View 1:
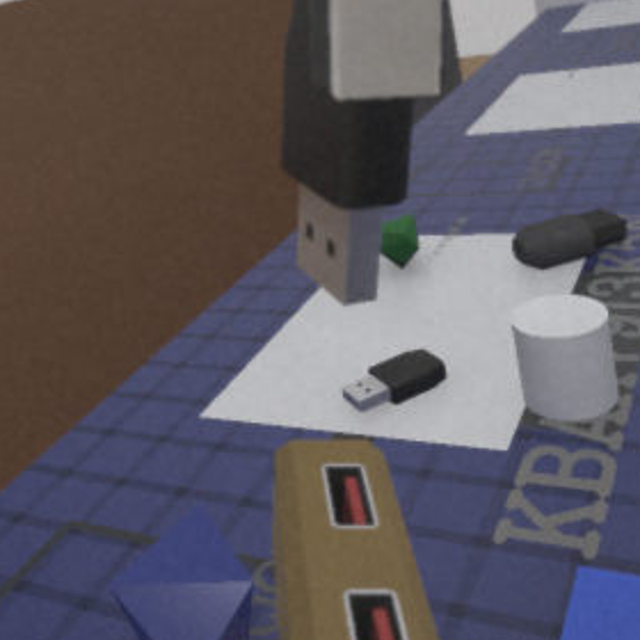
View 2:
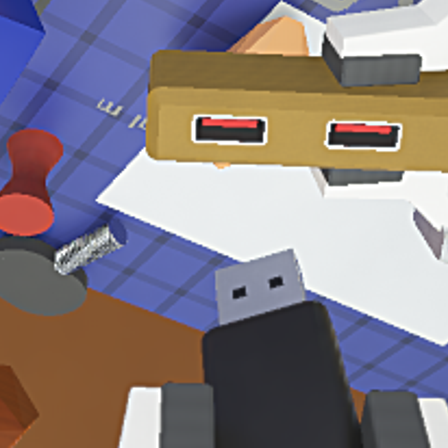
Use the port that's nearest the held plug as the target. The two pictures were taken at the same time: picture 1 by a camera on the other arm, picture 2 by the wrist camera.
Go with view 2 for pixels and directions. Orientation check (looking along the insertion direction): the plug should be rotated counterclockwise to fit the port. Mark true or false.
False
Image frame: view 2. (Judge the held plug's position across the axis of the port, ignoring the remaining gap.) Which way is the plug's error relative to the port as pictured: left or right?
Right
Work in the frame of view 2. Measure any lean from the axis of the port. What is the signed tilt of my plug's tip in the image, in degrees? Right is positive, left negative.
-2°
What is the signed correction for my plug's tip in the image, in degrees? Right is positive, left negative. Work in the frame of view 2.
2°
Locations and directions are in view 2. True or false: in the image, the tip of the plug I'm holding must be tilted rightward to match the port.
True
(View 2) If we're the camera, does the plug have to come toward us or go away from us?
toward us
